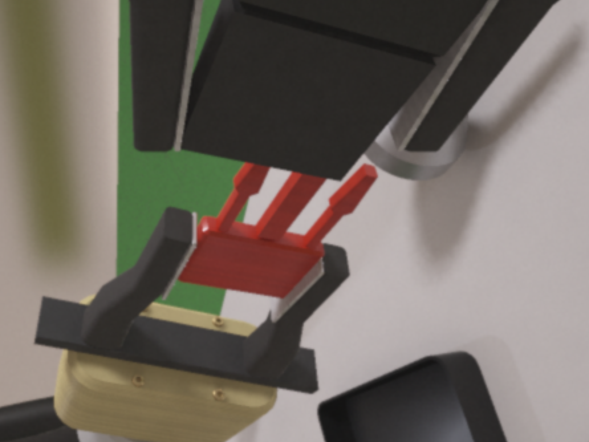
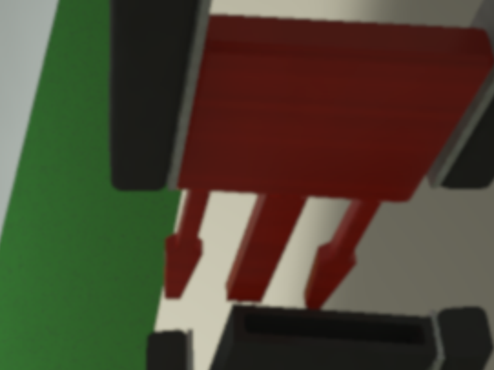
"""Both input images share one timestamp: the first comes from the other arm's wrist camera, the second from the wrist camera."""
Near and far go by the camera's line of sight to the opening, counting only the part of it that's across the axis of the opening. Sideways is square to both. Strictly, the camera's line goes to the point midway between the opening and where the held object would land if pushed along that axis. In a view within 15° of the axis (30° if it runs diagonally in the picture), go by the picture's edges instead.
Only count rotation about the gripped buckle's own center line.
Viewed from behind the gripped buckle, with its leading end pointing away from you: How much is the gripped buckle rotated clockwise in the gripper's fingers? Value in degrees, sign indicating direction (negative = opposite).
4.1
